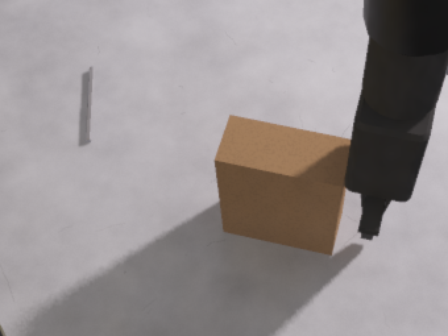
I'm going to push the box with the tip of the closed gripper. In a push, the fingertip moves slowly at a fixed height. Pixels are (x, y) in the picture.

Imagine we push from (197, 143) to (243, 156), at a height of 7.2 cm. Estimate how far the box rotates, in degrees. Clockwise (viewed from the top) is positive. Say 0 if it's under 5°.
0

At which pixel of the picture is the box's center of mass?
(283, 189)

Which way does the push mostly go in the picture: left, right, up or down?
right
